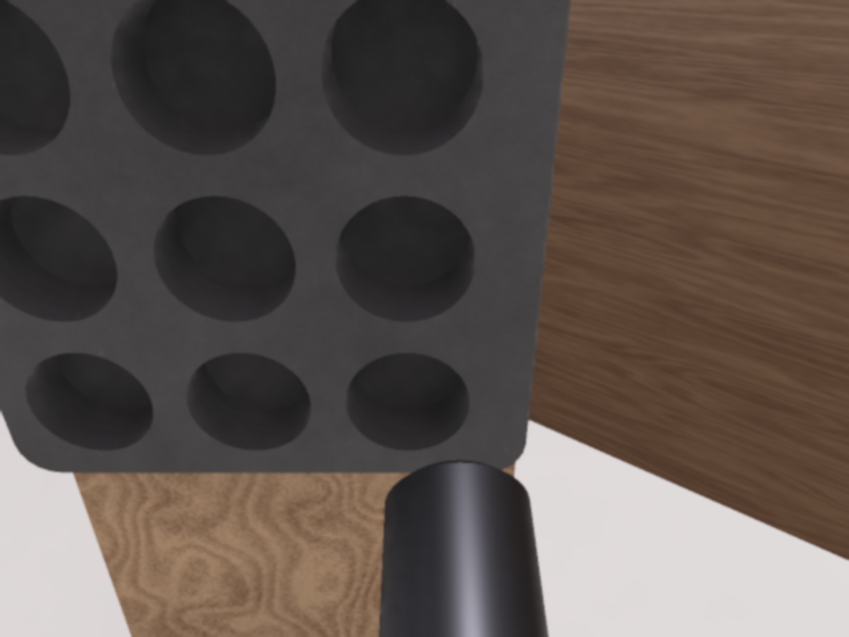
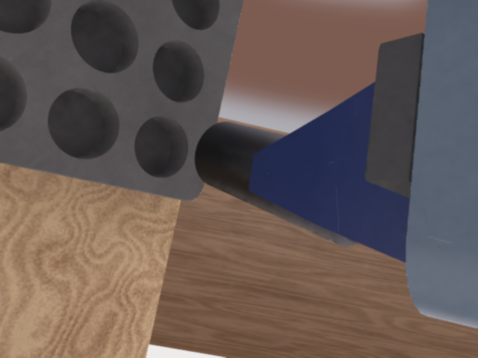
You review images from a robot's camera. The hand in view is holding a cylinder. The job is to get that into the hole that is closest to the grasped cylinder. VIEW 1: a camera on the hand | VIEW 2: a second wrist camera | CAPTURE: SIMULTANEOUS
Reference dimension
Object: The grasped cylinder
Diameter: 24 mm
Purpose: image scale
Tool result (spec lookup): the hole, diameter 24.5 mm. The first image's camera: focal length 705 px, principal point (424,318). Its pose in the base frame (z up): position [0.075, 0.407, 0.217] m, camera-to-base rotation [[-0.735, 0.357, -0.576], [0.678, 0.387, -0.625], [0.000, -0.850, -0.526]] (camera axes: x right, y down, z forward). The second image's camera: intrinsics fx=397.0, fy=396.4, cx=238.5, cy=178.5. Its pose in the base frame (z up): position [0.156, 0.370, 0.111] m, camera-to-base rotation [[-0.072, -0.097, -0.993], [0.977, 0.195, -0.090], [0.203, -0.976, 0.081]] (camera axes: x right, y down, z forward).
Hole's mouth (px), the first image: (407,403)
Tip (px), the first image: (456,496)
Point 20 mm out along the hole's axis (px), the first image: (405,476)
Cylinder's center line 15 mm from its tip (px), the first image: (460,581)
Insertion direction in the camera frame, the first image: [0.00, -0.53, 0.85]
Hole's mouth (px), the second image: (162,147)
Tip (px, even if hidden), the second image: (219,153)
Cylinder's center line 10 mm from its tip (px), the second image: (236,159)
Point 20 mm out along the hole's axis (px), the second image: (192,148)
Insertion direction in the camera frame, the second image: [-0.67, -0.08, 0.74]
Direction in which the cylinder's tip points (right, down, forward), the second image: [-0.63, -0.25, 0.74]
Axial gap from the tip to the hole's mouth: 25 mm
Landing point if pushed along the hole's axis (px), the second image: (180,151)
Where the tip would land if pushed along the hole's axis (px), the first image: (451,402)
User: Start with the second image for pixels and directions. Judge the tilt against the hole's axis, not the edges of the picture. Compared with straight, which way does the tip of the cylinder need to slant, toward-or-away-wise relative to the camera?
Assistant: Toward the camera
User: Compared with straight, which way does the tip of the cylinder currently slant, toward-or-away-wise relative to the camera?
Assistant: Away from the camera
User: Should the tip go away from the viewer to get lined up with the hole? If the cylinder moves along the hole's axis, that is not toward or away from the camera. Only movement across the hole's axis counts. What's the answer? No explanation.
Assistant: No
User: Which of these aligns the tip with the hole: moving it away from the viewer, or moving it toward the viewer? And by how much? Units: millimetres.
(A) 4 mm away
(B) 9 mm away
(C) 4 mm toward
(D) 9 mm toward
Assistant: D
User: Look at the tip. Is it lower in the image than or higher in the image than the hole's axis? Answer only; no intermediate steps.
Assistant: Lower
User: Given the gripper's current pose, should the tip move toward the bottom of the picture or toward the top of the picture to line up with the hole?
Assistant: Up
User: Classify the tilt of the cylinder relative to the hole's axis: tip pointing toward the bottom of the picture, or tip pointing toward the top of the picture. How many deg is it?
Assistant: 10 deg up
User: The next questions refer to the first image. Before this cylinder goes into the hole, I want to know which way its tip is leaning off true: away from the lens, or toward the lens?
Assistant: Toward the lens
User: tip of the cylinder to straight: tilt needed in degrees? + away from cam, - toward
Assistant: +10°
